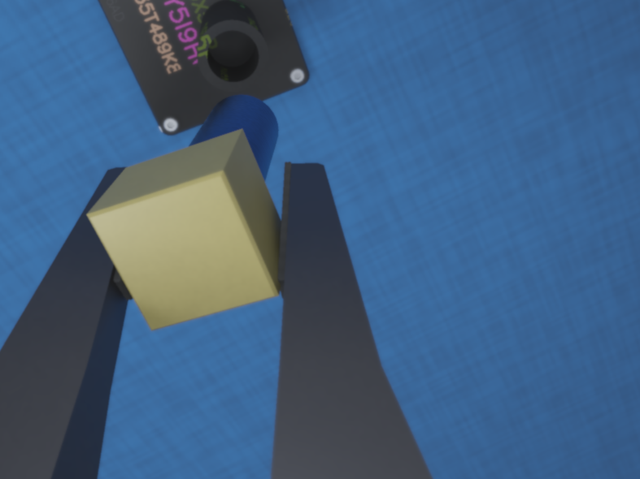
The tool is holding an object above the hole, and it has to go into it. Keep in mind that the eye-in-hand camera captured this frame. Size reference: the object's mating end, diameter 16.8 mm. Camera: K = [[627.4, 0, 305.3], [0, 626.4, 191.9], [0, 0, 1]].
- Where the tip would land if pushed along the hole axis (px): (234, 67)
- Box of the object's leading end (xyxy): [207, 94, 278, 162]
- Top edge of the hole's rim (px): (231, 30)

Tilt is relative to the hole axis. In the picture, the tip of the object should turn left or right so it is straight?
left

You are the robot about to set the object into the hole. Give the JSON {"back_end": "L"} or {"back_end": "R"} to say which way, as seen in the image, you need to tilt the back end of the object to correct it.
{"back_end": "R"}
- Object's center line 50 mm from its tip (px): (197, 229)
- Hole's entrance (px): (233, 56)
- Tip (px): (242, 129)

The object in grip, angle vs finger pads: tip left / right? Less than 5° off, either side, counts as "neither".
neither
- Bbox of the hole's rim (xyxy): [207, 30, 258, 82]

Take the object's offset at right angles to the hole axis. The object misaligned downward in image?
Yes

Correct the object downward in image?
No
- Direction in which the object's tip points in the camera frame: [0.06, -0.41, 0.91]

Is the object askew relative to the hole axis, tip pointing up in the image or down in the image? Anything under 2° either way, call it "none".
none
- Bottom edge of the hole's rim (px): (234, 82)

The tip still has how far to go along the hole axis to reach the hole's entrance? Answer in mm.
Unclear from nearly end-on: roughly 62 to 85 mm. A side view would help.
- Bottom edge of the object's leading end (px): (244, 162)
